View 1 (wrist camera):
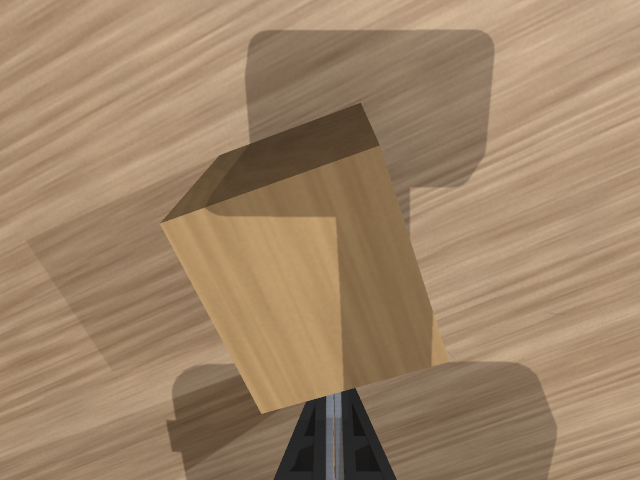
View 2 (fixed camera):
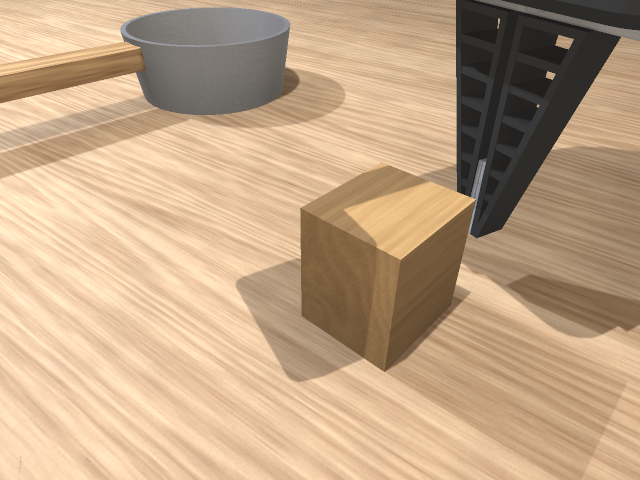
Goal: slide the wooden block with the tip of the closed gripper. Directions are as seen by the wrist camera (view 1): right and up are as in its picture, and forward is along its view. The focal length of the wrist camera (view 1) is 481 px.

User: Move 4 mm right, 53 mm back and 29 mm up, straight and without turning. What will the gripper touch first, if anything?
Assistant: The wooden block

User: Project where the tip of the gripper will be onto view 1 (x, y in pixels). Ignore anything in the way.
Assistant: (370, 340)

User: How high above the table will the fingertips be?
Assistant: 58 mm
